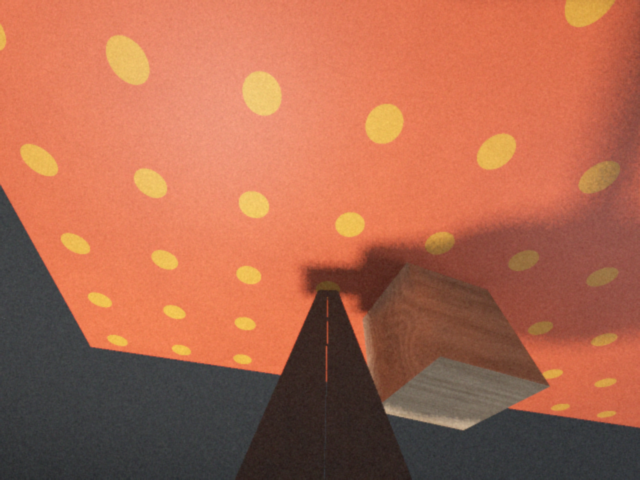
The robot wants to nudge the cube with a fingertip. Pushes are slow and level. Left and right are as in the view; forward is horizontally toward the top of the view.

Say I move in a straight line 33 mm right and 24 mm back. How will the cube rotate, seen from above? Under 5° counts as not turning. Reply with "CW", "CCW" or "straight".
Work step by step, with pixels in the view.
The push goes from (328, 292) to (384, 322).
In the view, it goes mostly right.
The center of mass is at (434, 345). Projected to the push's height, it's at (425, 318).
The push's line passes below the center of mass.
Pushing right, below the center of mass, turns it counterclockwise.
Answer: CCW
